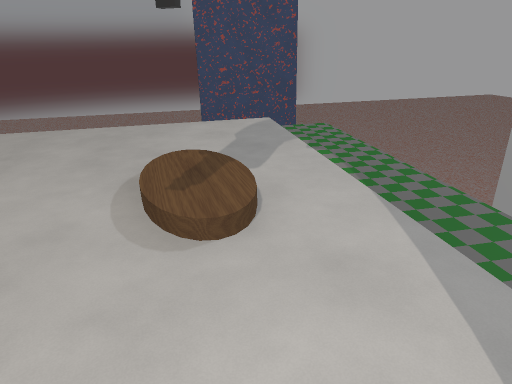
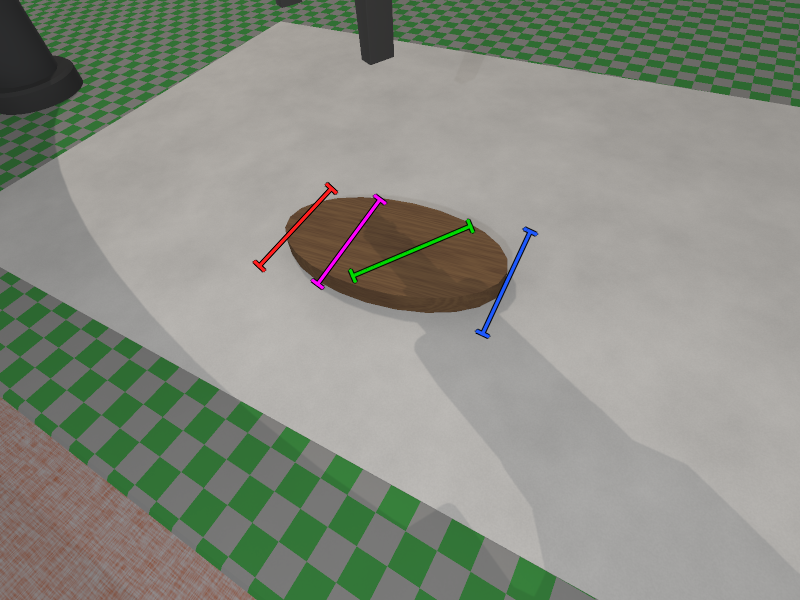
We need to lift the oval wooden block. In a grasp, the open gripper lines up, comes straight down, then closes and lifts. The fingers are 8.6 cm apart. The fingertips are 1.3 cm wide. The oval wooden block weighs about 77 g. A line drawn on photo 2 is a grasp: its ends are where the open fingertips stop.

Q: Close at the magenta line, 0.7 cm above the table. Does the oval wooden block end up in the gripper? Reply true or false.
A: true
